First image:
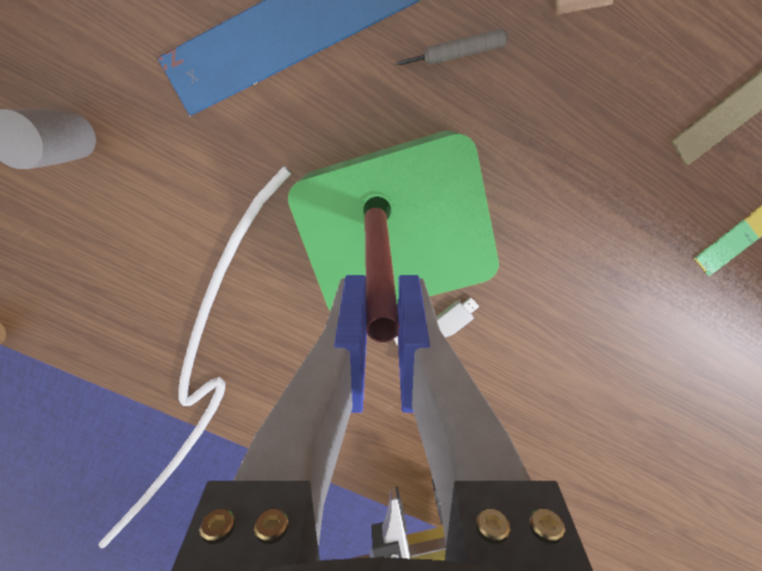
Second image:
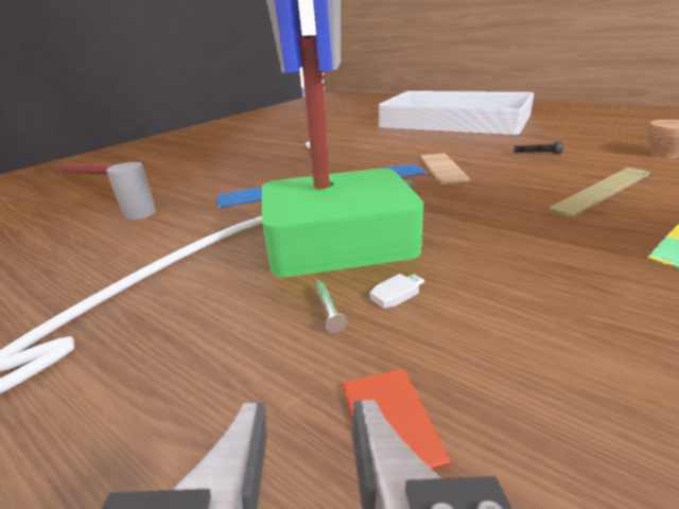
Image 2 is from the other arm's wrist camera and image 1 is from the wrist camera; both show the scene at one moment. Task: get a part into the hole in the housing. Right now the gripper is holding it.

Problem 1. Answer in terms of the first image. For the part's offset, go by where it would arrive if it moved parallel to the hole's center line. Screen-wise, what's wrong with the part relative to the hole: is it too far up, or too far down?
It's too far down on the screen.
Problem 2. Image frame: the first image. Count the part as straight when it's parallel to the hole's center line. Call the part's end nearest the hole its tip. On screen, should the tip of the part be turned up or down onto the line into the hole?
down
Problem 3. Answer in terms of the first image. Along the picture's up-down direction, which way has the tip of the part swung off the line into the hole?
Upward
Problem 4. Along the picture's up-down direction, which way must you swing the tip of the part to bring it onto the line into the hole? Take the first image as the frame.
Downward
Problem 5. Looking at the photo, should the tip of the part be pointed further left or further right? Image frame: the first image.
It should be pointed further right.
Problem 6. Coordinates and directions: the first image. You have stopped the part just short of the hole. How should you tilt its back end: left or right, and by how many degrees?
Left, 2°
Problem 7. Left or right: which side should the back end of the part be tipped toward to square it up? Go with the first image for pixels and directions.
Left
